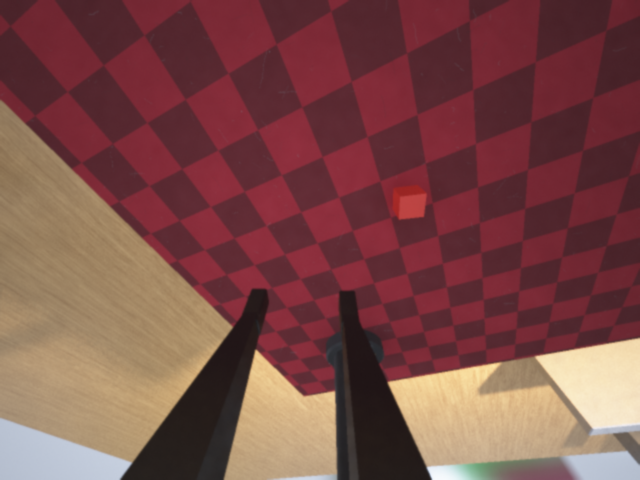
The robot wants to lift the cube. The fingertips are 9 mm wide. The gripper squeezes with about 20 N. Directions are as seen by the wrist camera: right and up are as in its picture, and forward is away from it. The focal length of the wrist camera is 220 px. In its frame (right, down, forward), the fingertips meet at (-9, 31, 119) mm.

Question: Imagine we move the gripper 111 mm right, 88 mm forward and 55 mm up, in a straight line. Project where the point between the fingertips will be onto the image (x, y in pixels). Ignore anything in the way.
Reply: (428, 213)

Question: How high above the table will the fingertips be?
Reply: 17 mm

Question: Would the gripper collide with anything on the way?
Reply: Yes.
